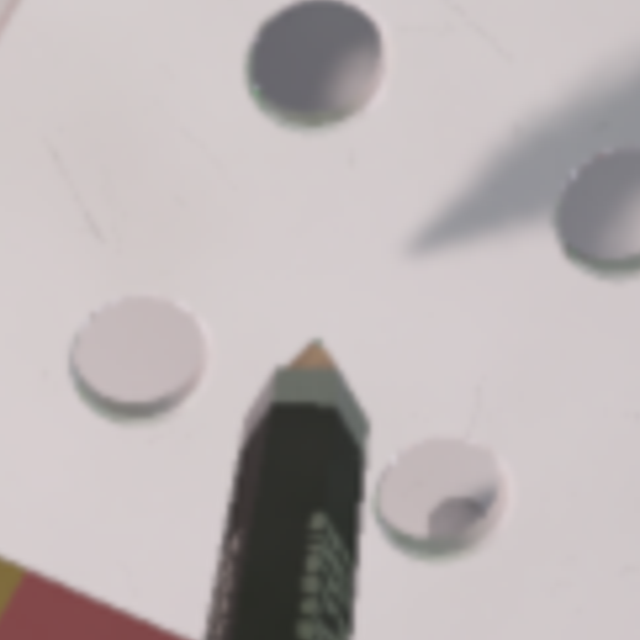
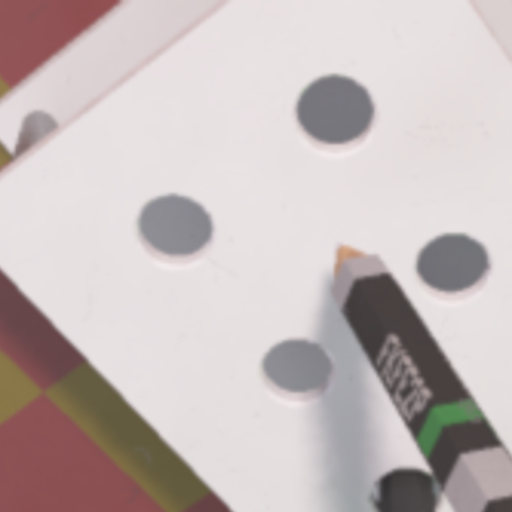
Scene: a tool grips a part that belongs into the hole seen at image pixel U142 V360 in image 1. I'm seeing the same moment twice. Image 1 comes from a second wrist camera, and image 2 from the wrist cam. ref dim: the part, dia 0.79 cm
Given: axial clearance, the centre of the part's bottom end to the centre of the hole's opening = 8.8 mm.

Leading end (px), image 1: [317, 343]
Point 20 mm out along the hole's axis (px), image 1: [176, 504]
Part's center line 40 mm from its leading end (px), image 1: [284, 592]
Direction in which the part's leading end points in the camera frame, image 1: [0.14, -0.20, 0.97]
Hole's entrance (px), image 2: [335, 116]
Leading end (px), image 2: [338, 244]
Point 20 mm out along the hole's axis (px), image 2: [336, 193]
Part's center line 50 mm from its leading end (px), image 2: [441, 413]
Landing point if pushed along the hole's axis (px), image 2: [338, 211]
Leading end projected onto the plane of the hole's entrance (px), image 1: [296, 286]
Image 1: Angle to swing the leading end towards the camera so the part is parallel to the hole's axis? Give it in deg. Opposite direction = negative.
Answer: +10
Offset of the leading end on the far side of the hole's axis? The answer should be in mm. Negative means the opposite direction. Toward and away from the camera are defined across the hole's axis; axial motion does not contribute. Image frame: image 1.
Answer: -2
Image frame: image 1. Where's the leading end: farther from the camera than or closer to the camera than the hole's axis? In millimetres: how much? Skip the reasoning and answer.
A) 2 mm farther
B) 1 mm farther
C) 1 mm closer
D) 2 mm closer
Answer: D
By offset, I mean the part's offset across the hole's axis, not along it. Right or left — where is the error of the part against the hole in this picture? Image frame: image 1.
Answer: Right
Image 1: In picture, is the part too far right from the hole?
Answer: Yes
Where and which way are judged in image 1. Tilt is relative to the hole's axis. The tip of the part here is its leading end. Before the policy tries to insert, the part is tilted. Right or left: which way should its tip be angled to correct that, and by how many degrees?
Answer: Left, 10 degrees
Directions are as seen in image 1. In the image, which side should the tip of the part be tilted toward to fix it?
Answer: Left
